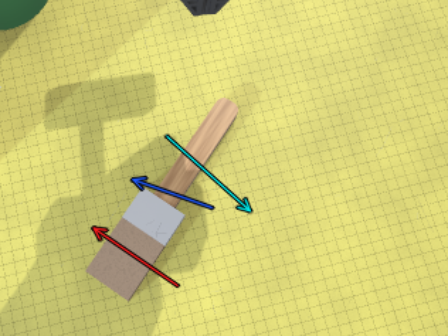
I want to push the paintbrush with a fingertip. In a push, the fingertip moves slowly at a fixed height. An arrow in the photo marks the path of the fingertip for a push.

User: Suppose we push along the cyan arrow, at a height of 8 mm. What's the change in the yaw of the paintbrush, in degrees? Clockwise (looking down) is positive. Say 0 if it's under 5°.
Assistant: 46
